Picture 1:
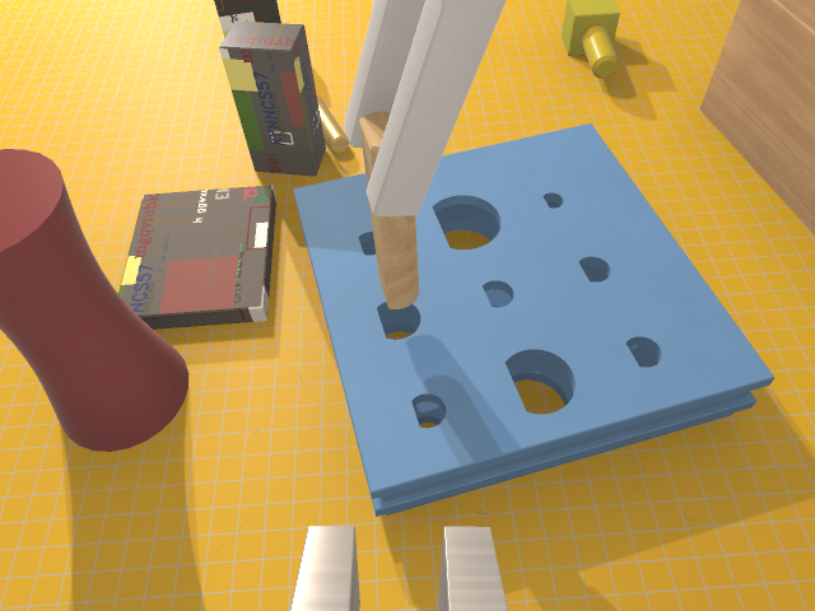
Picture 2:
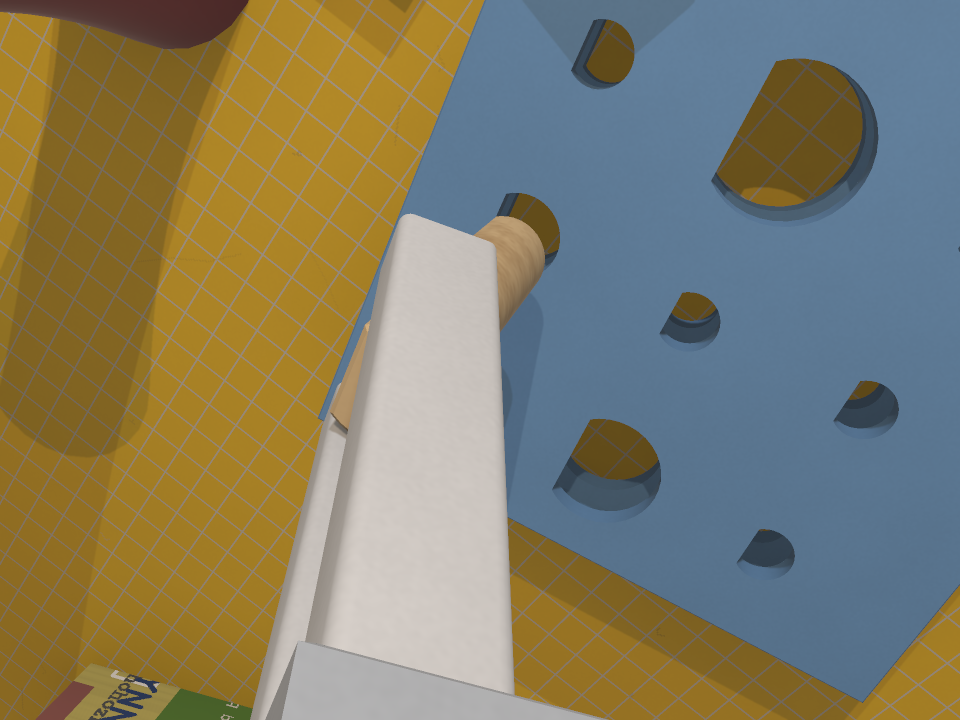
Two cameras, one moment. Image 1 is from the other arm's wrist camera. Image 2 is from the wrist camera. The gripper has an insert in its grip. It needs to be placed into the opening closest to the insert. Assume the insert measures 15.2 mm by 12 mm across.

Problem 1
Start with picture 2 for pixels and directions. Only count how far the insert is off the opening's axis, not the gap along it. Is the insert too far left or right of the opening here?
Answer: right
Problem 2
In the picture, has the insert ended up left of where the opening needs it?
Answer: No
